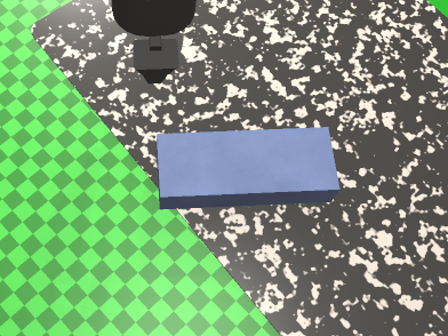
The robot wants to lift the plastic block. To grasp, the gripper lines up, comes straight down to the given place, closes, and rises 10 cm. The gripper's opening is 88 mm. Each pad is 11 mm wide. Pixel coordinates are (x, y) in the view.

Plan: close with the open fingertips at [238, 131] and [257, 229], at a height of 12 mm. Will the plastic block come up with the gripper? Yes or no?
Yes
